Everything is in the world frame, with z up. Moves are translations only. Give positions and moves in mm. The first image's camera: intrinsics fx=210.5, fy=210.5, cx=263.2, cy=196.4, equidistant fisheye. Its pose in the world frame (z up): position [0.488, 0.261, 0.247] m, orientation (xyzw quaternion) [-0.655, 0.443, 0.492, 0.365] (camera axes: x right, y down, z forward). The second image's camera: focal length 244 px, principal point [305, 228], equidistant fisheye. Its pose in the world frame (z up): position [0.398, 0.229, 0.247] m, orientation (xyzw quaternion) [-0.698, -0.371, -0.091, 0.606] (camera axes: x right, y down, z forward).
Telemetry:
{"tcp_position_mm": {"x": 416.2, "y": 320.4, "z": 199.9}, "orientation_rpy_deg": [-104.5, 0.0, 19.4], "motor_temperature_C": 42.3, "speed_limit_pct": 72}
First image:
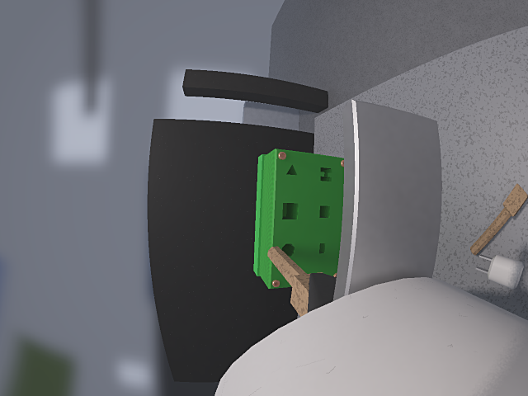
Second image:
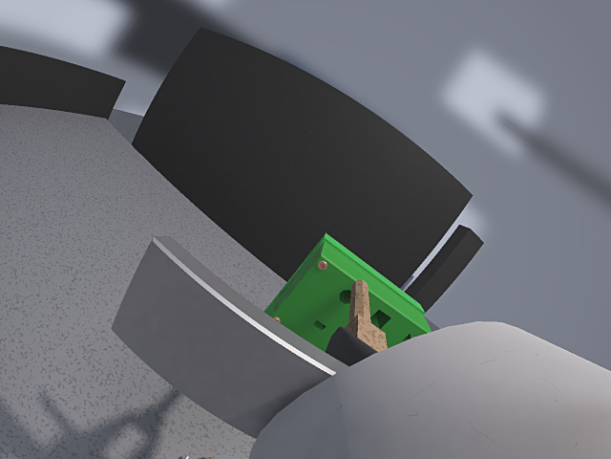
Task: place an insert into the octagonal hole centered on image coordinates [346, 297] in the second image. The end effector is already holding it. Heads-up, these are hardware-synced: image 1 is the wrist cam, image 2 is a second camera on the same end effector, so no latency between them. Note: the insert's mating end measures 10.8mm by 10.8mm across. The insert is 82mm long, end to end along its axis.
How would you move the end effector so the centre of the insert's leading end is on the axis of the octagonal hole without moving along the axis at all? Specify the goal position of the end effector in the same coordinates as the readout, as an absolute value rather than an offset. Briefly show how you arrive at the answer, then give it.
Now at {"x": 416.2, "y": 320.4, "z": 199.9}
Move by {"x": -0.2, "y": -0.1, "z": -13.8}
x: 416.2 - 0.2 = 416.0
y: 320.4 - 0.1 = 320.3
z: 199.9 - 13.8 = 186.1
Final answer: {"x": 416.0, "y": 320.3, "z": 186.1}

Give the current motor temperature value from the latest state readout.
42.3 C
